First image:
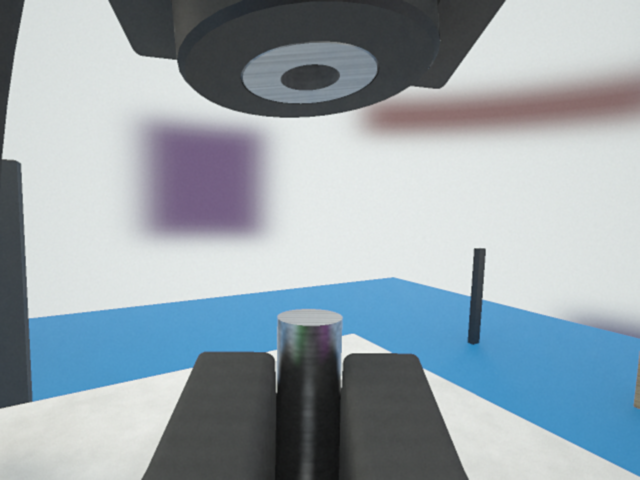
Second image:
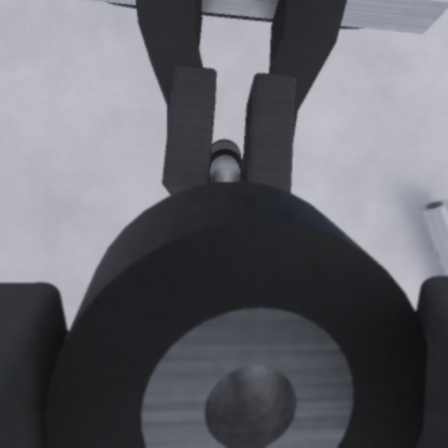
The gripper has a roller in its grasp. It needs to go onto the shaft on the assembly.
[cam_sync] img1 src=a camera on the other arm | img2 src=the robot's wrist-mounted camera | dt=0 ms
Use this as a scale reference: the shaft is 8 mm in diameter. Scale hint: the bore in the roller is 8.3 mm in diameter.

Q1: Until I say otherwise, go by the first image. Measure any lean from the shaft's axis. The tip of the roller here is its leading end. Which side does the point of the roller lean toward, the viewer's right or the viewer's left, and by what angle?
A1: The viewer's right, 6°
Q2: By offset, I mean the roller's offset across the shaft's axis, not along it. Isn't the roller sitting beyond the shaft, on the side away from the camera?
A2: Yes
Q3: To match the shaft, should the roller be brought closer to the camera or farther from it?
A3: Closer
